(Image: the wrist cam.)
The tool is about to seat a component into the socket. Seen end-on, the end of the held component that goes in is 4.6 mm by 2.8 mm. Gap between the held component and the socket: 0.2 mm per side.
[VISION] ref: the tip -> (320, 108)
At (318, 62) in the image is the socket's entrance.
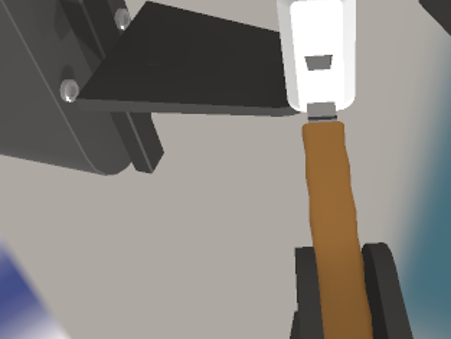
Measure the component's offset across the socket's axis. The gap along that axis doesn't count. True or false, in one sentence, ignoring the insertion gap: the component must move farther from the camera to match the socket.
True, it must move farther from the camera.

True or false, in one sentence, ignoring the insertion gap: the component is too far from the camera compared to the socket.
False, it is not too far from the camera.

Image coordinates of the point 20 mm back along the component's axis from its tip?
(331, 203)

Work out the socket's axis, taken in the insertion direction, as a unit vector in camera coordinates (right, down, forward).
[0.00, -0.83, 0.56]

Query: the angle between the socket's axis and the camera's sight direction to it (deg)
38

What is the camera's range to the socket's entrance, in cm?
11.2 cm

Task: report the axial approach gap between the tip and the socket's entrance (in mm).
13.6

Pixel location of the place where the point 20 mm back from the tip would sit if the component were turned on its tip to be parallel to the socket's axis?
(324, 203)

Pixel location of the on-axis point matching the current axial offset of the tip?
(321, 115)

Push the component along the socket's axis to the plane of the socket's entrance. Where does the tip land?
(318, 55)
